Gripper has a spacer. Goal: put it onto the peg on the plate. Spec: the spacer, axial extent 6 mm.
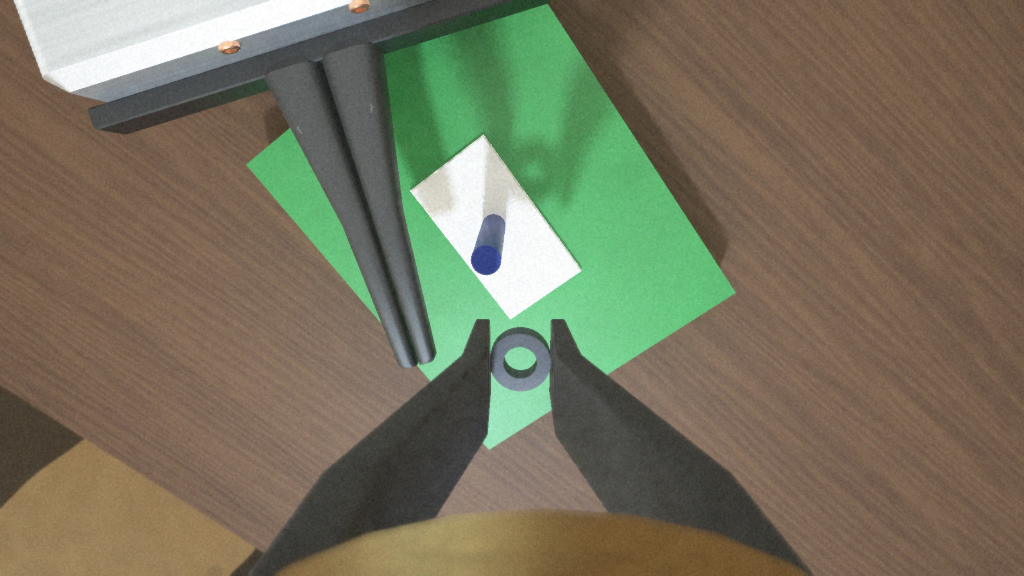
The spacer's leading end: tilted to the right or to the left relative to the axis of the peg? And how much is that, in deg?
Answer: 2° right
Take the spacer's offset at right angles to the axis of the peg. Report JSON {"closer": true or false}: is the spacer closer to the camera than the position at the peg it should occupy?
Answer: {"closer": false}
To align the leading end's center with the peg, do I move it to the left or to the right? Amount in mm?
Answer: 12.0 mm left
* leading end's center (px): [520, 354]
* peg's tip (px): [486, 260]
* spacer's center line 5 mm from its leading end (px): [520, 361]
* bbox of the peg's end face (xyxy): [470, 245, 501, 275]
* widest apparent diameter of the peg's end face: 31 px
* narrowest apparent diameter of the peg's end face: 30 px
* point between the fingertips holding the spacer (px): [520, 357]
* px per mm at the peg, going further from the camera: 3.4
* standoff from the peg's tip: 7.4 mm
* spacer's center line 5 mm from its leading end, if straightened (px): [520, 362]
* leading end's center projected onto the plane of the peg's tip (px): [520, 344]
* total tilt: 4°
